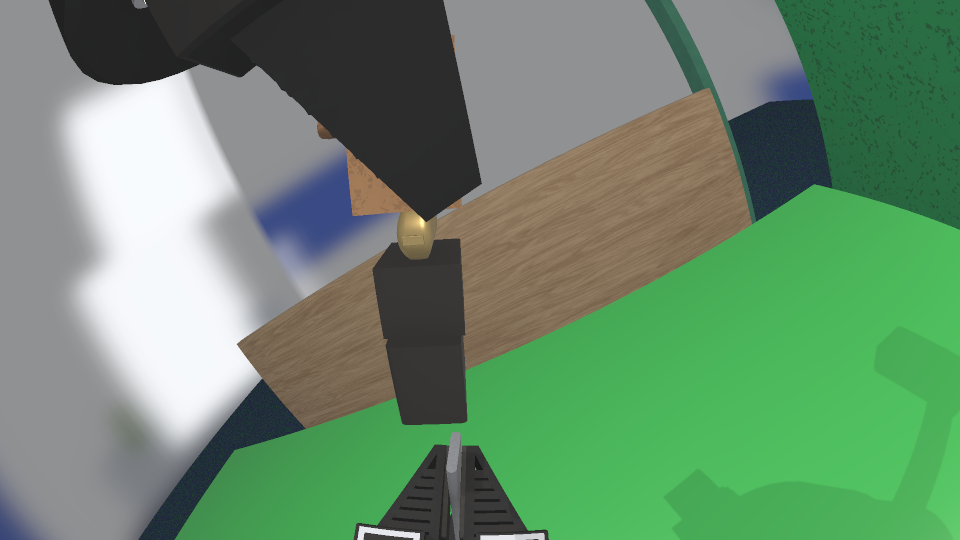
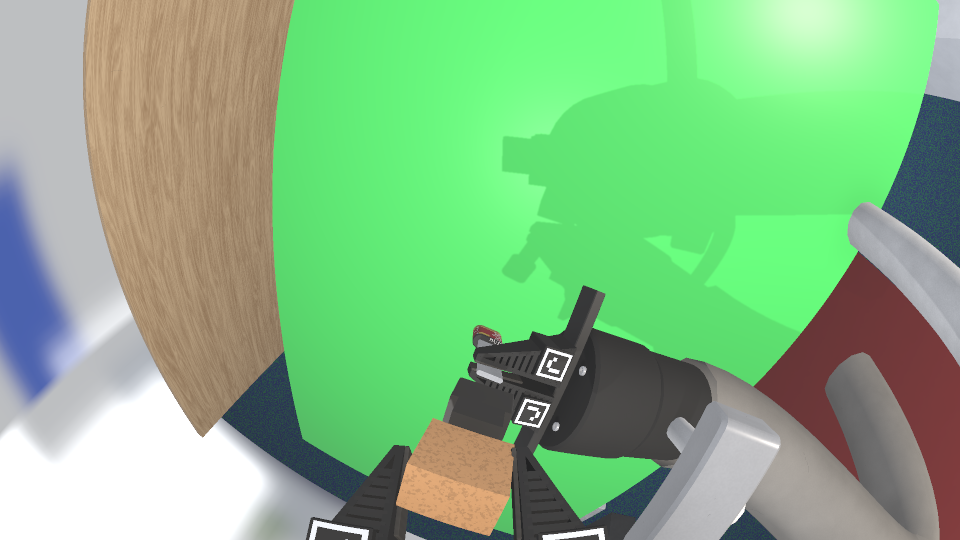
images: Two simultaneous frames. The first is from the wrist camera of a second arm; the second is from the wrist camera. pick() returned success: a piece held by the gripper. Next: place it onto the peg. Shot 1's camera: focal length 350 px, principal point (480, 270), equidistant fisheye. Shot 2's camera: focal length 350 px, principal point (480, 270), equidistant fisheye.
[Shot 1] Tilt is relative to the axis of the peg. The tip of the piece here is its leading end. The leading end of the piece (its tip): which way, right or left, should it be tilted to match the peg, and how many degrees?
Left, 2°

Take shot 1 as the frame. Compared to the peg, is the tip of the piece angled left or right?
Right.

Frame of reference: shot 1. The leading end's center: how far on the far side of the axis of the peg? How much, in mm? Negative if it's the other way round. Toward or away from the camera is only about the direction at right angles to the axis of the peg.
2.9

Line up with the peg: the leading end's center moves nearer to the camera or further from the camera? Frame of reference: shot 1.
Nearer

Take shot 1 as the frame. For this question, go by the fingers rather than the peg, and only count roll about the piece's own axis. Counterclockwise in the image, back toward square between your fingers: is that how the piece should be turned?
Yes

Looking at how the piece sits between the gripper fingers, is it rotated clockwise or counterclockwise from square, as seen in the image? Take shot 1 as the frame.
Clockwise

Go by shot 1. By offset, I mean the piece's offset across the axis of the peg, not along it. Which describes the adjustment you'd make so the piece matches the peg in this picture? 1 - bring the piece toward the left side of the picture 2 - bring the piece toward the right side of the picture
2

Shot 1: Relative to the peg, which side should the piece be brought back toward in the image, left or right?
Right

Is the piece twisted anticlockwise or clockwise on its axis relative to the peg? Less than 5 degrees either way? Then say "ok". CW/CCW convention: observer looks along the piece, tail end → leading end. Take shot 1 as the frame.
Anticlockwise

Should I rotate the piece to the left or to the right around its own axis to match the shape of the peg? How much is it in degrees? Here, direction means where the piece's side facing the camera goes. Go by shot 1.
Left, 7 degrees

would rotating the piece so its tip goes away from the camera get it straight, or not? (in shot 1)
yes
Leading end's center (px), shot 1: (436, 388)
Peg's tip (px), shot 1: (453, 451)
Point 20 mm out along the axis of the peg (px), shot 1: (450, 401)
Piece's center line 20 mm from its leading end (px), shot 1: (427, 310)
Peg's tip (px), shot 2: (489, 376)
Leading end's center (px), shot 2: (482, 398)
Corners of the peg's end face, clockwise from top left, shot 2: (478, 369), (503, 379), (501, 384), (475, 374)
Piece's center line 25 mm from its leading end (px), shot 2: (474, 426)
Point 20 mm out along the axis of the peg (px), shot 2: (490, 393)
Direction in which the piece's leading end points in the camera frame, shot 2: [0.13, -0.07, 0.99]
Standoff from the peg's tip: 21.6 mm
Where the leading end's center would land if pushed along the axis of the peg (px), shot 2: (482, 380)
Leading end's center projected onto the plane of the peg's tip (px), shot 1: (442, 443)

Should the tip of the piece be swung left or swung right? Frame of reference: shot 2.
It should be swung left.

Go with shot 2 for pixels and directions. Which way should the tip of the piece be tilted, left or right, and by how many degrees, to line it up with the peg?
Left, 7 degrees

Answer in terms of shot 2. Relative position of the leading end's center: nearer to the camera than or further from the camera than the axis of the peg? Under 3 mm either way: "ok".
ok
